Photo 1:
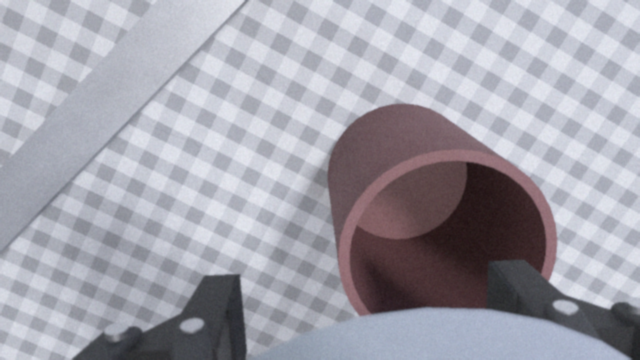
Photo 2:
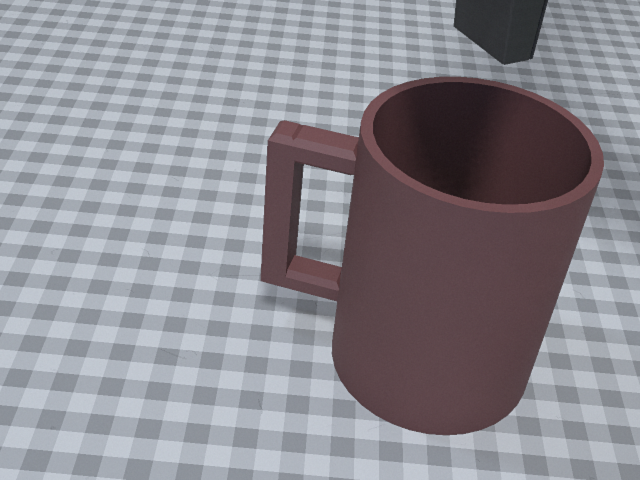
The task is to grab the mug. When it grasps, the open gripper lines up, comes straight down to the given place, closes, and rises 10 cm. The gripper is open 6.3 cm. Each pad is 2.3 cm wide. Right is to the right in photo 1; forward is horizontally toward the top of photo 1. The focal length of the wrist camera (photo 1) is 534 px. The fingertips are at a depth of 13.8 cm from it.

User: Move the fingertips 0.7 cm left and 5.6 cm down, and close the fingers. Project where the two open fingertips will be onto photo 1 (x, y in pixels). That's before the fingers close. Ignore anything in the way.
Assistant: [241, 231] and [416, 222]

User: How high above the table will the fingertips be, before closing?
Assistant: 6.9 cm

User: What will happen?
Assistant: It's held firmly, and lifts cleanly.
